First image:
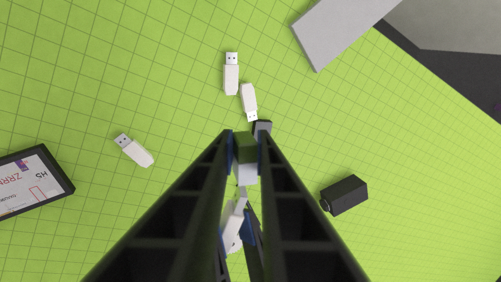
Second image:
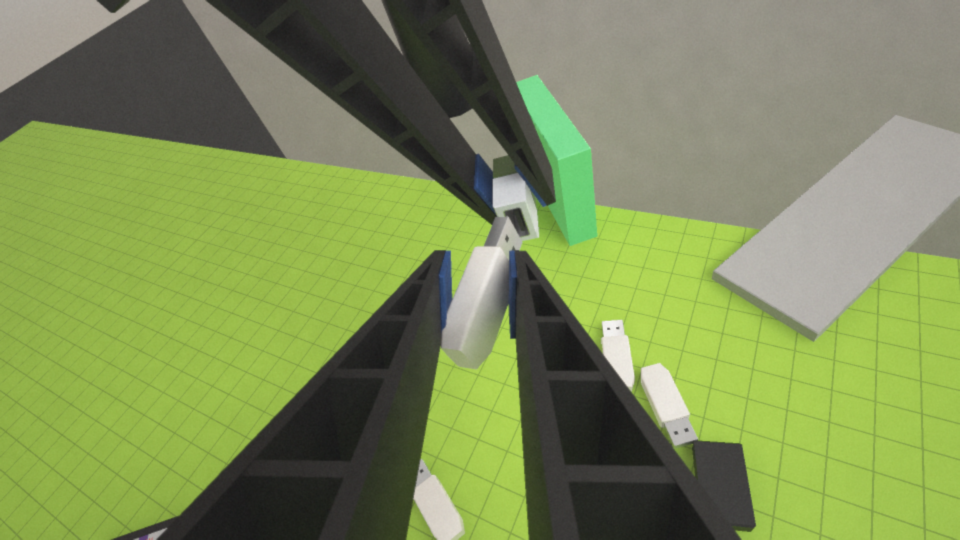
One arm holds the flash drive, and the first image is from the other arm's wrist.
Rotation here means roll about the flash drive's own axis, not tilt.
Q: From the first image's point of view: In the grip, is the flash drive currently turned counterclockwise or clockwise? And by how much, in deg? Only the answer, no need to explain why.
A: Clockwise, 24°
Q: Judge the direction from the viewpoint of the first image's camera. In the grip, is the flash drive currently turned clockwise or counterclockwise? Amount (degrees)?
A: Clockwise, 24°
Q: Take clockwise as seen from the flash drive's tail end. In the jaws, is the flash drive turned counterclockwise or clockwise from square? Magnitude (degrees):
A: Counterclockwise, 24°
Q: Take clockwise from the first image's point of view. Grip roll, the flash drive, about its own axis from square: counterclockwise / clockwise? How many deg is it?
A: Clockwise, 24°
